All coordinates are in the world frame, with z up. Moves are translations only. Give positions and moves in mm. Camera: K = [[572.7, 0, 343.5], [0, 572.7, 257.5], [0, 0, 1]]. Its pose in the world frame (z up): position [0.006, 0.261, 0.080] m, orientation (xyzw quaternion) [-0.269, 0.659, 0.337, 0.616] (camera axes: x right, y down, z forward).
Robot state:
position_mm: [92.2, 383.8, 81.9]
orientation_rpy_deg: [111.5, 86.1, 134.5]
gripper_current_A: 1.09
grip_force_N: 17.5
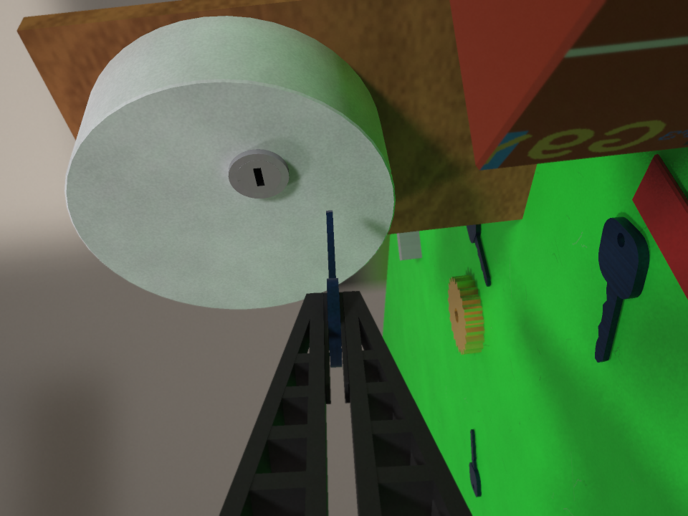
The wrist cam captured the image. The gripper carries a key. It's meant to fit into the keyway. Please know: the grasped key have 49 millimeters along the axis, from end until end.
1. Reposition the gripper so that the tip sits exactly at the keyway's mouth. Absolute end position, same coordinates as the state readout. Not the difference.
[97.9, 371.8, 100.8]

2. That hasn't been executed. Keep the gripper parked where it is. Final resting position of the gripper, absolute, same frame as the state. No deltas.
[92.2, 383.8, 81.9]
